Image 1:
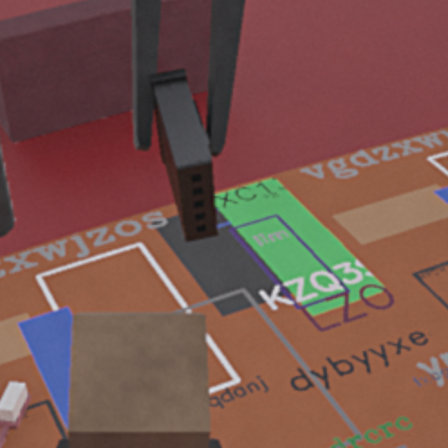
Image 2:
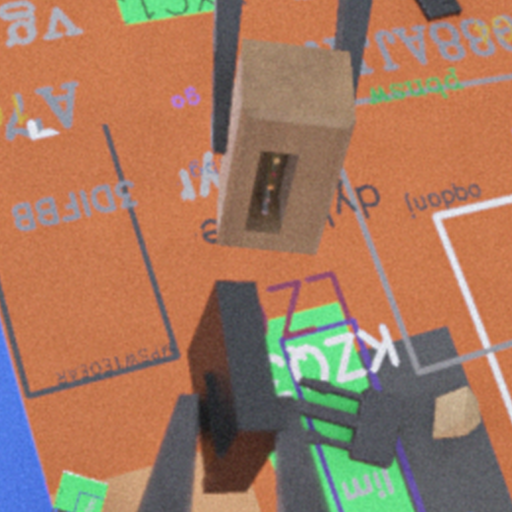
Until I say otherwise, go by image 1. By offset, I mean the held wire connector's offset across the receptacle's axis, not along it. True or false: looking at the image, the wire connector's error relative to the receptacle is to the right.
True
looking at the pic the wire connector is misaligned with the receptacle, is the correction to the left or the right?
to the left
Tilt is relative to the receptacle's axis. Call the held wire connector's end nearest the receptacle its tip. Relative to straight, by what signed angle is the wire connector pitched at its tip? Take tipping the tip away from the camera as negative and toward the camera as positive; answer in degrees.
+3°
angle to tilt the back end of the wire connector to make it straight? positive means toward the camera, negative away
+3°
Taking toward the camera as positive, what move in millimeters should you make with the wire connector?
-3.6 mm
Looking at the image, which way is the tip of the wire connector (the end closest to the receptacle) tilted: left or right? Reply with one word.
right
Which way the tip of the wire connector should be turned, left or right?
It should be turned to the left.
